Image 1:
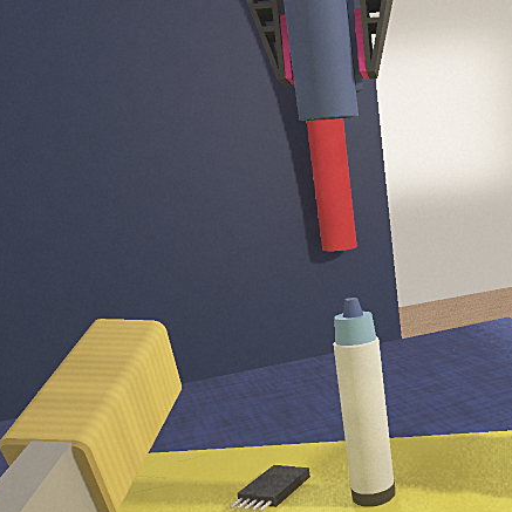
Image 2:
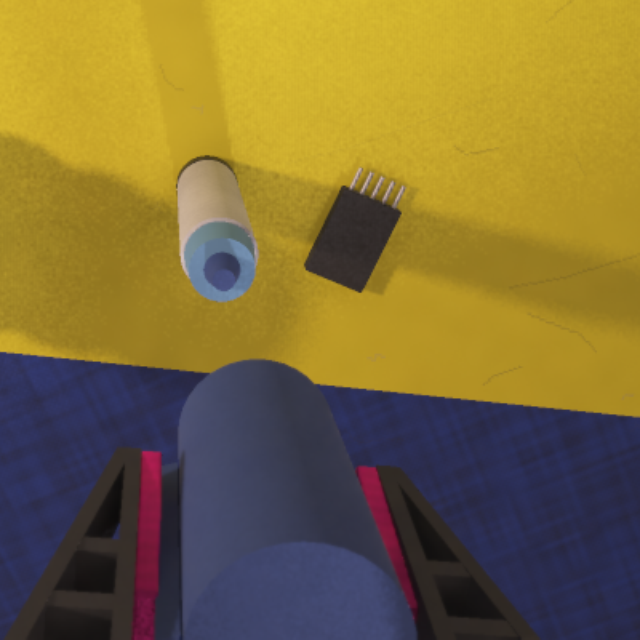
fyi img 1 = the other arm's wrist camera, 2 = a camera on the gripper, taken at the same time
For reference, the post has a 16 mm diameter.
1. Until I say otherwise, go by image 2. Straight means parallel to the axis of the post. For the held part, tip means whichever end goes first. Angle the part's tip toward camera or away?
toward
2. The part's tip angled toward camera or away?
away
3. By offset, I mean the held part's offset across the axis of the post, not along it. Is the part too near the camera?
Yes
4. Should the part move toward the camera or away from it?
away
